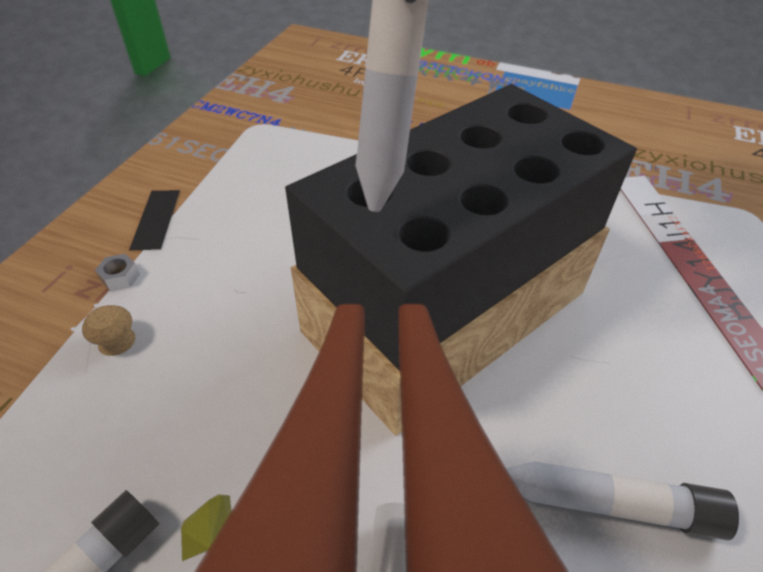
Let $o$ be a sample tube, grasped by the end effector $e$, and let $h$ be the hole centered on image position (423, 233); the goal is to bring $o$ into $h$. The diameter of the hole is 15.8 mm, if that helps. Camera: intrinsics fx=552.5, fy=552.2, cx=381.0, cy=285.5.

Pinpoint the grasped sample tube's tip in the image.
[374, 209]
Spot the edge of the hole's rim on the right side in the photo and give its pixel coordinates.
[448, 234]
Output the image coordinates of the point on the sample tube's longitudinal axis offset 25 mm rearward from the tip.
[385, 124]
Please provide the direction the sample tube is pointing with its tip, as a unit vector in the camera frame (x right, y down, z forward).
[-0.12, 0.89, 0.44]
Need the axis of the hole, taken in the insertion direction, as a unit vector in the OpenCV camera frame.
[-0.01, 0.67, 0.74]
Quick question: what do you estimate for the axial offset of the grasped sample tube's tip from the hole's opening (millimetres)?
12.3
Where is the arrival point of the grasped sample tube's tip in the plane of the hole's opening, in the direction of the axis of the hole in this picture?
[374, 240]
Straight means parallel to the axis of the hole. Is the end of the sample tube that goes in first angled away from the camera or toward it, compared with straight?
toward
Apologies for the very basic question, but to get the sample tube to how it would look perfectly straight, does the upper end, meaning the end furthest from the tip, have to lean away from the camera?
No
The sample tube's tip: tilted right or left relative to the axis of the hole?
left
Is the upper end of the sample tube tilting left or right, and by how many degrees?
Right, 5 degrees
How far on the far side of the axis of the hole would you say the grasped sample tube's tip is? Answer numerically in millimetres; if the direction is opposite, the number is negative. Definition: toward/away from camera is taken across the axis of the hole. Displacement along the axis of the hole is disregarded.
-4.3
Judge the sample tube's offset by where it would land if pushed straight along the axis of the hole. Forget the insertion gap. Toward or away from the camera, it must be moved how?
Away from the camera
